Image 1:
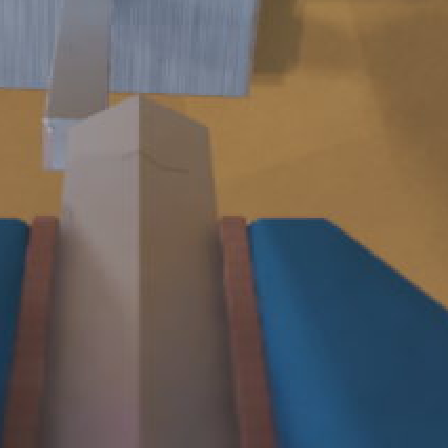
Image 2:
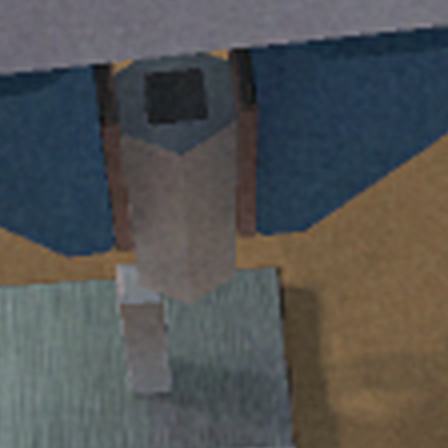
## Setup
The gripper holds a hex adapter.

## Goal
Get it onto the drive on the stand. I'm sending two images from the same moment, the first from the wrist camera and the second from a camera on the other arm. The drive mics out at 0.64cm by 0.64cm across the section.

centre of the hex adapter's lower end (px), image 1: (139, 157)
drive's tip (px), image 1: (74, 151)
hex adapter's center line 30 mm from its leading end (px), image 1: (138, 416)
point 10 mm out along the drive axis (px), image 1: (68, 215)
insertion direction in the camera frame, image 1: [0.00, -0.49, 0.87]
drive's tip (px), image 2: (139, 279)
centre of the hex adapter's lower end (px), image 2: (184, 255)
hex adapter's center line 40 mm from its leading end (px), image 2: (175, 99)
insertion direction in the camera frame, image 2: [0.05, 0.40, 0.92]
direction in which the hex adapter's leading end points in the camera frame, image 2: [0.04, 0.36, 0.93]
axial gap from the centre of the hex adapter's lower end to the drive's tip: 2.9 mm
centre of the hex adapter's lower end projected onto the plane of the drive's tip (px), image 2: (184, 265)
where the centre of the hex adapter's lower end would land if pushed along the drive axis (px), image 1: (139, 140)
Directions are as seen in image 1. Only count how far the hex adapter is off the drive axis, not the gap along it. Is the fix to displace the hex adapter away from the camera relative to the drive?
Yes
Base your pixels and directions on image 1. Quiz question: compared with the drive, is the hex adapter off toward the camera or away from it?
Toward it
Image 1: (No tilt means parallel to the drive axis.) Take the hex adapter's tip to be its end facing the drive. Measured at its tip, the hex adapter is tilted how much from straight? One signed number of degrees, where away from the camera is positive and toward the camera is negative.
-2°
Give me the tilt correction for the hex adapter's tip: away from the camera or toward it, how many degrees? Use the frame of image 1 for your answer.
Away from the camera, 2°
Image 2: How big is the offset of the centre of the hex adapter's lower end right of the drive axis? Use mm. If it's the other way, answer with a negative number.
6.4
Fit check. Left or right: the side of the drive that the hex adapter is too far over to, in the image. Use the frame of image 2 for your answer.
Right
